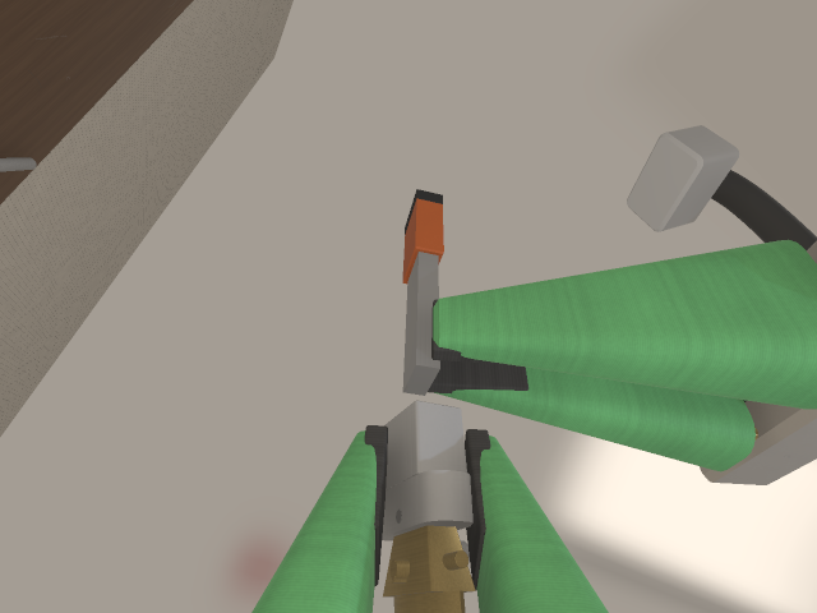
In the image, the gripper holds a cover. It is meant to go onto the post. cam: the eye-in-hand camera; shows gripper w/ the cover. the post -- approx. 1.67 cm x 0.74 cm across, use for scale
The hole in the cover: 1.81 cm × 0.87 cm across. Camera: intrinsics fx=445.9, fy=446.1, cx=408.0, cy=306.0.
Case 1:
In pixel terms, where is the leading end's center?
(419, 418)
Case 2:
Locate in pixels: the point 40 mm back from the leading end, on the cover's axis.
(425, 577)
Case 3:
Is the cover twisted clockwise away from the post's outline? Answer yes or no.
Yes
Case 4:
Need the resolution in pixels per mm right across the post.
3.2
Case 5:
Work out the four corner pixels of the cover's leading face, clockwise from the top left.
(379, 428), (415, 399), (462, 407), (422, 434)
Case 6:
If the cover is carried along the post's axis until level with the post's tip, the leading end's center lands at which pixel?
(419, 384)
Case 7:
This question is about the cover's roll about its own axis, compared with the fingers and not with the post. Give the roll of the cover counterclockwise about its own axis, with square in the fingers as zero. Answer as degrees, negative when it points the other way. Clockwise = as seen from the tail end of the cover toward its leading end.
-25
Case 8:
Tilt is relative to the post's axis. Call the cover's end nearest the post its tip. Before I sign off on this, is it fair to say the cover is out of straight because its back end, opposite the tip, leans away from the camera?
Yes
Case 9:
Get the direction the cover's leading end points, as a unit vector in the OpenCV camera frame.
[-0.02, -0.82, 0.57]
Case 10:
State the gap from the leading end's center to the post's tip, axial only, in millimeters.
11.6 mm
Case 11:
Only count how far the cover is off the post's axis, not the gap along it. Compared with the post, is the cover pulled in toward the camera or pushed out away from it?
Pushed out
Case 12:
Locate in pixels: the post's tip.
(420, 381)
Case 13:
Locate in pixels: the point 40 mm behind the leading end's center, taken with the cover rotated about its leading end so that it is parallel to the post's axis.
(416, 575)
